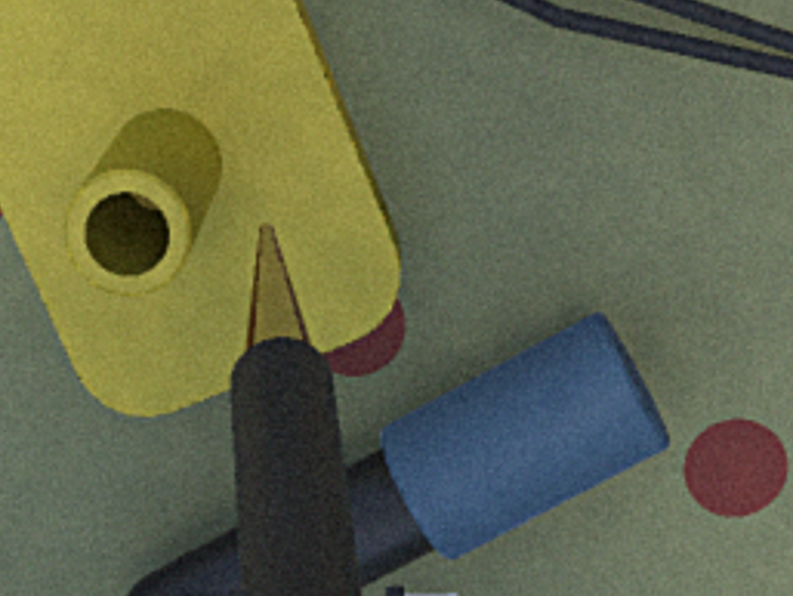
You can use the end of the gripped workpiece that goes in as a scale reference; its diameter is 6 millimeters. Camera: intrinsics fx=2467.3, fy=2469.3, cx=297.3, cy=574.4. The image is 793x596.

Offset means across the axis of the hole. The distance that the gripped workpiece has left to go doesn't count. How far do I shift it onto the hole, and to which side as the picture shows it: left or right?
12.5 mm to the left
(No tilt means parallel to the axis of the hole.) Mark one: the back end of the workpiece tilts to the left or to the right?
right
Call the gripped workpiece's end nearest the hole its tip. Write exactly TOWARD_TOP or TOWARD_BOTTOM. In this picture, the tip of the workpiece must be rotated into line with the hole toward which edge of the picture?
TOWARD_BOTTOM
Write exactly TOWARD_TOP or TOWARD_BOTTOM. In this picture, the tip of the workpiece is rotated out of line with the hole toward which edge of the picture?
TOWARD_TOP
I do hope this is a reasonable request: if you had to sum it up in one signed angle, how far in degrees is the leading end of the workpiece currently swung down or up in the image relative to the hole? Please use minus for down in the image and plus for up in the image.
+11°
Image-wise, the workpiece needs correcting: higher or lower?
Lower
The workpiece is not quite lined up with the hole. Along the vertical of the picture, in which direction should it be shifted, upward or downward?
Downward
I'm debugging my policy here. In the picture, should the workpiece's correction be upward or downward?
Downward
